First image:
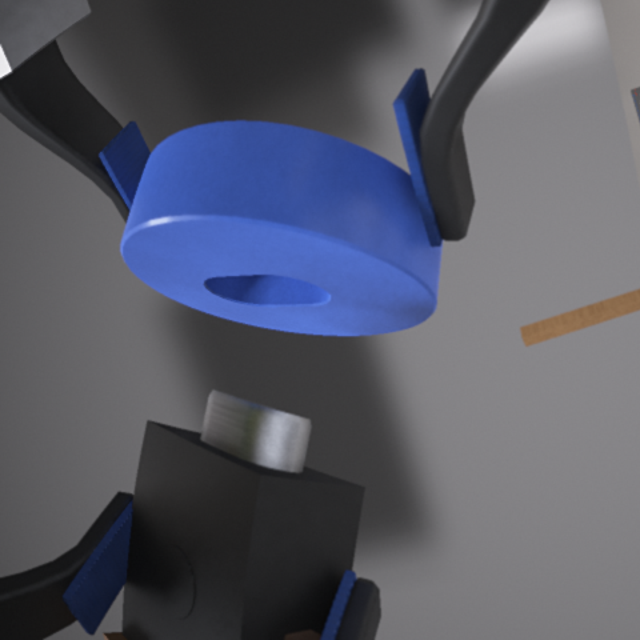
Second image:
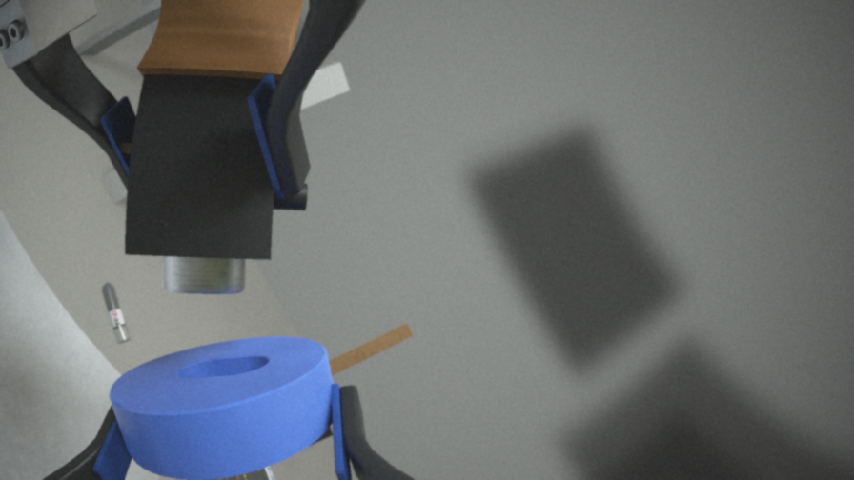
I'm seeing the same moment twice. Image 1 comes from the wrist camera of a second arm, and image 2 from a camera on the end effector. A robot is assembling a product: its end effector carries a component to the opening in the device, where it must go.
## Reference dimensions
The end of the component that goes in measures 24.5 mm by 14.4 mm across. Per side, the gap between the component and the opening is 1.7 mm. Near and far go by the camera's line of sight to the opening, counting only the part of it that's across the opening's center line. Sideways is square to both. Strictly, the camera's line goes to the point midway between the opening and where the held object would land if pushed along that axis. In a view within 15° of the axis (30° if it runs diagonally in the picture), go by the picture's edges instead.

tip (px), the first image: (260, 404)
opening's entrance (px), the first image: (265, 292)
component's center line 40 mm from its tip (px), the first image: (228, 603)
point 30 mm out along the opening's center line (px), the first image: (246, 446)
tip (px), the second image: (203, 290)
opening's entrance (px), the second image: (222, 366)
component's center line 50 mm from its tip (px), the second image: (215, 113)
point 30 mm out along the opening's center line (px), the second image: (201, 260)
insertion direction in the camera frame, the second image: [0.13, 0.99, 0.03]
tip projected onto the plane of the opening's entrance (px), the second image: (219, 365)
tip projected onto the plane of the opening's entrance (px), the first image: (274, 294)
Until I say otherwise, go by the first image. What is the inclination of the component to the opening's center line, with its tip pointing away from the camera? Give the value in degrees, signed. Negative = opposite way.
-6
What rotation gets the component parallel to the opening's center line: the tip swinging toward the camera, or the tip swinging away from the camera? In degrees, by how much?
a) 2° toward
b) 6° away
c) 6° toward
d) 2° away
b
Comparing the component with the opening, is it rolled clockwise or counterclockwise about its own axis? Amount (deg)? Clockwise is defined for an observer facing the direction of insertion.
counterclockwise, 13°
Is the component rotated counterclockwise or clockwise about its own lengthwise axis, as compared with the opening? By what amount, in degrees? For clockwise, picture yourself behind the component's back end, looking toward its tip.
counterclockwise, 13°
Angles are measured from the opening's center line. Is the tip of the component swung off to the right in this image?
Yes.
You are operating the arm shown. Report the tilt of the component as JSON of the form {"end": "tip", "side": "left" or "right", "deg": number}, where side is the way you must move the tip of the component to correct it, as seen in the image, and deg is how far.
{"end": "tip", "side": "left", "deg": 8}
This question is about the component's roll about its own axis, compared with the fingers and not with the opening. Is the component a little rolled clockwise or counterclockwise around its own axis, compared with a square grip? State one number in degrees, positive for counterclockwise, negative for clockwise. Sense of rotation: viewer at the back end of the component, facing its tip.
25
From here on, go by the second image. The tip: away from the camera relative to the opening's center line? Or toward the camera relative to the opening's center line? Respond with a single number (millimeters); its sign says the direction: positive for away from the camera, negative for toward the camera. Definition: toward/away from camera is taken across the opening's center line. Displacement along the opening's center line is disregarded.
1.8
